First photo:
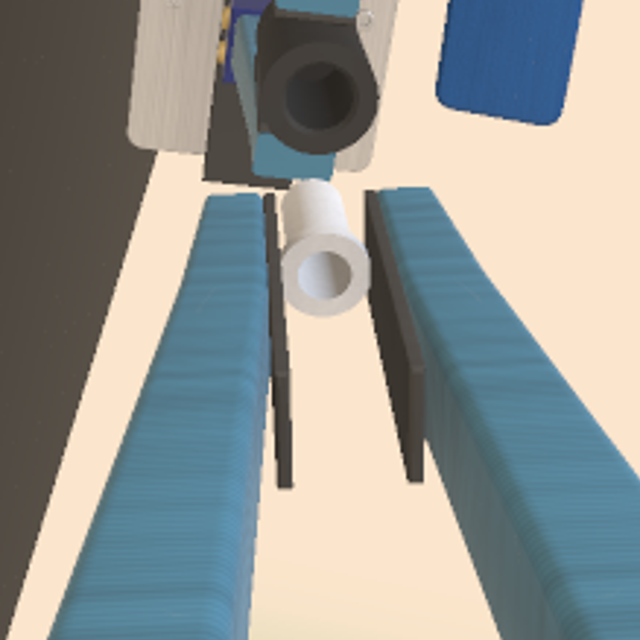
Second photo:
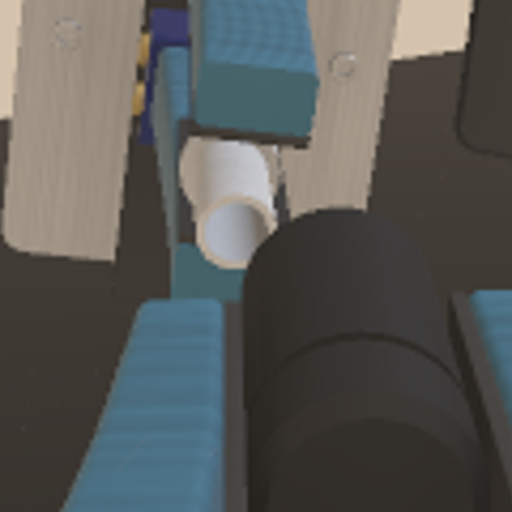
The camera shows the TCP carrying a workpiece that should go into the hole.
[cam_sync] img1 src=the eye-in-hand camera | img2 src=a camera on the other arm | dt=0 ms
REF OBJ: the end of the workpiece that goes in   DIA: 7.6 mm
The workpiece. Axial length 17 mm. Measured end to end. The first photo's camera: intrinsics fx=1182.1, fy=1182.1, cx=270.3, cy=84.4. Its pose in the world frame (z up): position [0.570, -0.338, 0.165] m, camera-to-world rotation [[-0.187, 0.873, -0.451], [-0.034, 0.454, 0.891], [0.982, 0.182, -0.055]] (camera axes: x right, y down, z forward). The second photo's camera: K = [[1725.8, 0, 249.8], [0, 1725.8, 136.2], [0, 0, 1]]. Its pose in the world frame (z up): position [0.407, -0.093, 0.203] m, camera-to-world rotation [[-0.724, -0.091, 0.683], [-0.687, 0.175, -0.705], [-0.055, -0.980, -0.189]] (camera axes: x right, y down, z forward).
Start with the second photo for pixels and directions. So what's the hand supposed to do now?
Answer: Shift the workpiece 8 mm right. Then guide it straight in.
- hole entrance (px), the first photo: (319, 99)
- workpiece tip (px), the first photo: (311, 207)
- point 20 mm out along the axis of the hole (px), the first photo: (331, 152)
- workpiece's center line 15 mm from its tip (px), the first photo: (322, 266)
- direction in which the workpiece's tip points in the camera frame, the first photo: [-0.05, -0.33, 0.94]
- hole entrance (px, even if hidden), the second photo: (336, 296)
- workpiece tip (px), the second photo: (236, 232)
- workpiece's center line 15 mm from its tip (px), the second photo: (230, 173)
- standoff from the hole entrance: 18 mm
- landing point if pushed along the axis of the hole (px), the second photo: (238, 311)
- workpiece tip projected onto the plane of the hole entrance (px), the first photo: (303, 155)
